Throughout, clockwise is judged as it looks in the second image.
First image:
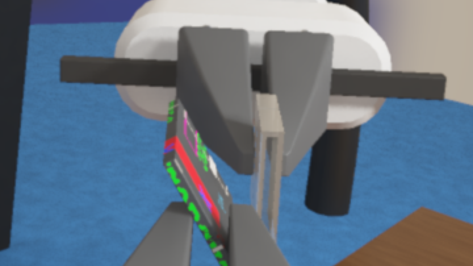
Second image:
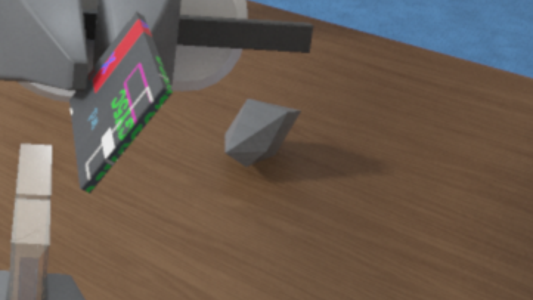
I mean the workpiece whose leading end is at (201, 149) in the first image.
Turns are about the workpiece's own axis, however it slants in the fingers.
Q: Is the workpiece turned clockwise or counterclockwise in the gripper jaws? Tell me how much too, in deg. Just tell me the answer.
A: Clockwise, 30°
